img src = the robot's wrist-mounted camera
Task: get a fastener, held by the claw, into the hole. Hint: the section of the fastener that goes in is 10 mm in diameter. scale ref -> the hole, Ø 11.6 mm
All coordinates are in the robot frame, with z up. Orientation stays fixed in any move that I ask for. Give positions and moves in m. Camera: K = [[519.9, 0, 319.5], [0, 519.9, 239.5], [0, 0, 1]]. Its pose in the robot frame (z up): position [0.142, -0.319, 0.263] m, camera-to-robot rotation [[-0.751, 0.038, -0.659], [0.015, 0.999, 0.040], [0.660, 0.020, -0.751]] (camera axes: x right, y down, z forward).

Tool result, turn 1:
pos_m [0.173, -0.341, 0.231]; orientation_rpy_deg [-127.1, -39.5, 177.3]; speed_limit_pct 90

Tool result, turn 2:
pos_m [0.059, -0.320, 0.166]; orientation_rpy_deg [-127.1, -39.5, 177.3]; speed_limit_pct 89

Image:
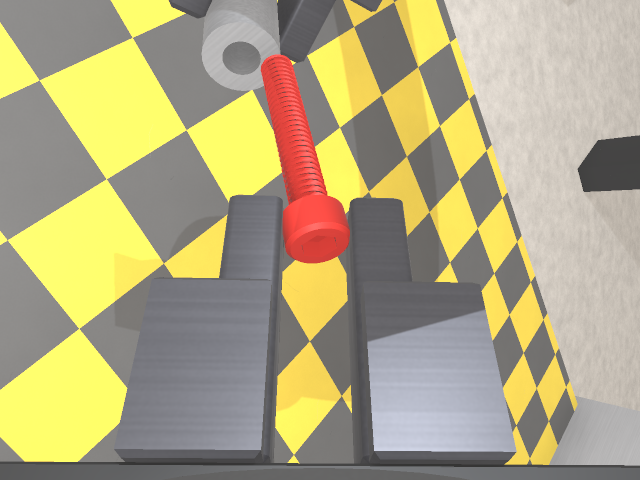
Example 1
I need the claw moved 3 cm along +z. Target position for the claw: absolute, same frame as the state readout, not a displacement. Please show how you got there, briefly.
Now at [0.059, -0.320, 0.166]
Move by [0.000, 0.000, 0.030]
x: 0.059 + 0.000 = 0.059
y: -0.320 + 0.000 = -0.320
z: 0.166 + 0.030 = 0.196
Answer: [0.059, -0.320, 0.196]
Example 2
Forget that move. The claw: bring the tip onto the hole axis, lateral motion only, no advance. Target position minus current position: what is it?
[0.009, 0.000, -0.006]
